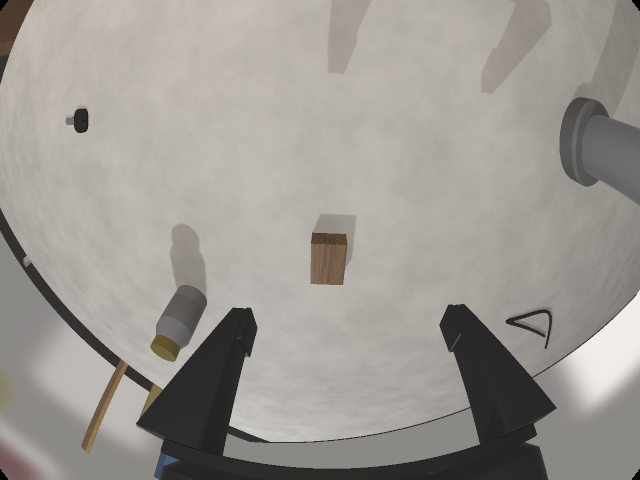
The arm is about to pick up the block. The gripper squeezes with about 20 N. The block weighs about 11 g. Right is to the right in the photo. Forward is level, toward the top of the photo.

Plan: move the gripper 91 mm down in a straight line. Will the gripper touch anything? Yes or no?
No
